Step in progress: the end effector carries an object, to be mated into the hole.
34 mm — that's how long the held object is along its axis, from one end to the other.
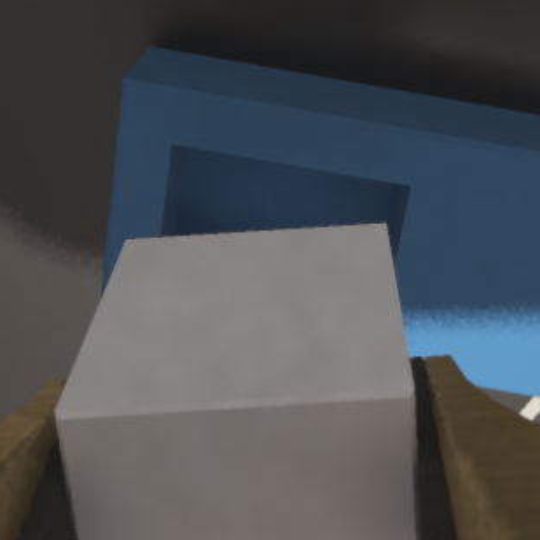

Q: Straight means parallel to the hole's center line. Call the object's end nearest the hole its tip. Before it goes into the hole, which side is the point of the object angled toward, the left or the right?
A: It's angled toward the left.

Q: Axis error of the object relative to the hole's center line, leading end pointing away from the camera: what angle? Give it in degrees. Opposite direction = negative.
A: 3

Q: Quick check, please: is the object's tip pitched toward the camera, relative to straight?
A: No

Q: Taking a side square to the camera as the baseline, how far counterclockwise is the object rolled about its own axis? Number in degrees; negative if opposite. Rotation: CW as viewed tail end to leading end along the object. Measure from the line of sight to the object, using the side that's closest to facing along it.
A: 9

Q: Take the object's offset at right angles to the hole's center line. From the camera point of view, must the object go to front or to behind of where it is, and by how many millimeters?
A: To behind, 8.4 mm

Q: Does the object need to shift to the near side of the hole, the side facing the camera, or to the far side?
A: far

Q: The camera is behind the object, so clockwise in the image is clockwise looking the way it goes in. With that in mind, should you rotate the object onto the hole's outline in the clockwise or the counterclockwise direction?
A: Rotate it in the clockwise direction.

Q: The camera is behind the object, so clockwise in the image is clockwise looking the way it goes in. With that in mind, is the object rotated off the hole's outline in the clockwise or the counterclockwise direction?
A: It's rotated off in the counterclockwise direction.
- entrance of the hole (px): (278, 241)
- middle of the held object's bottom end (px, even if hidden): (263, 305)
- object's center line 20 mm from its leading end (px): (253, 407)
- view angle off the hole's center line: 29 deg
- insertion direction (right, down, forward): [0.05, -0.30, 0.95]
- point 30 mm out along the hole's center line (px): (252, 355)
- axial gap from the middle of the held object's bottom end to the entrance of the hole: 0.0317 m
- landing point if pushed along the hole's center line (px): (289, 193)
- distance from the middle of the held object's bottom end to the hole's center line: 0.0084 m
